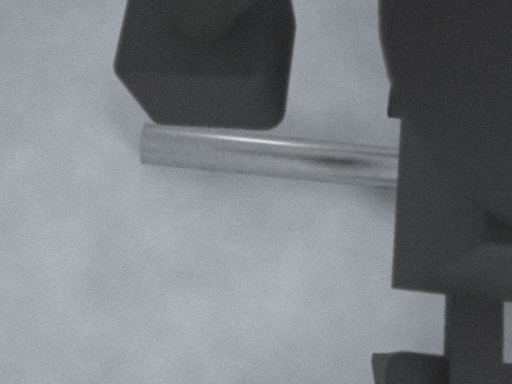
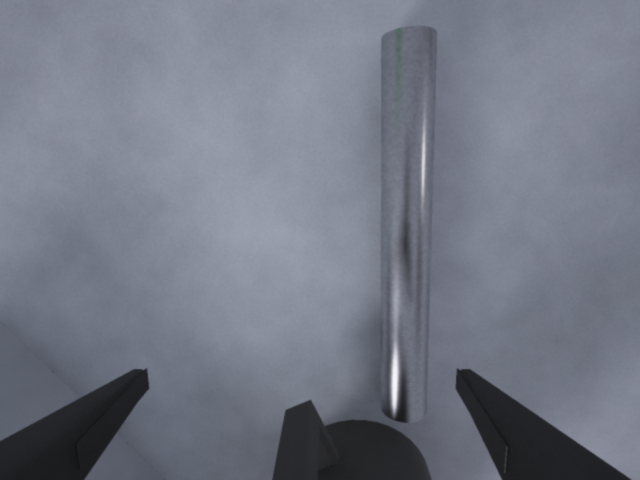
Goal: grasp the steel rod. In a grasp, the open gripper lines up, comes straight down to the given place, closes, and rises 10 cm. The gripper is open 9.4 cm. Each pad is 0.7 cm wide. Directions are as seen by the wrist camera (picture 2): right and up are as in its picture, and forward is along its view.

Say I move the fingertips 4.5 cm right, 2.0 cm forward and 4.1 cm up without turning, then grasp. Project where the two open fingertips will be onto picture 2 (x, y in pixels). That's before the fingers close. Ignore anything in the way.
[297, 246] and [561, 243]

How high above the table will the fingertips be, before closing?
2.9 cm

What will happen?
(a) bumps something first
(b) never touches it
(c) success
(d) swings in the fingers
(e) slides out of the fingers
b
